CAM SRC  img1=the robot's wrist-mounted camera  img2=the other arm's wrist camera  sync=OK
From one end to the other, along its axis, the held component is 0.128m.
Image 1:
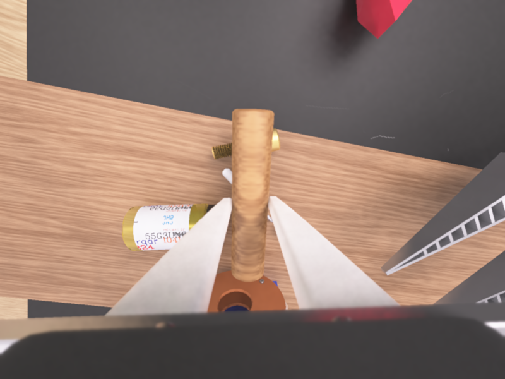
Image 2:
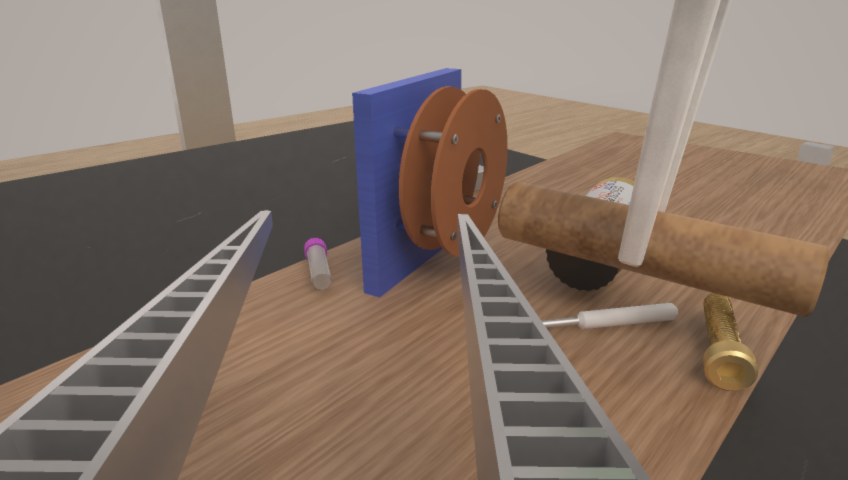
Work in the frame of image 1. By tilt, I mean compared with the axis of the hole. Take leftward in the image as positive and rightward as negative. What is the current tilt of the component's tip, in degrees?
3°
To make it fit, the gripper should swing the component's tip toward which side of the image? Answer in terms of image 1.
Right
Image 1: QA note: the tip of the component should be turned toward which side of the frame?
Right
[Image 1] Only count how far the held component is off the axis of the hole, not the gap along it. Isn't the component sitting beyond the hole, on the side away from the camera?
Yes
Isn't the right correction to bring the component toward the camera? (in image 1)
Yes
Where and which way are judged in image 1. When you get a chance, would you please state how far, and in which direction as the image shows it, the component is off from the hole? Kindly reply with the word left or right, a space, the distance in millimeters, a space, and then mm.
right 12 mm
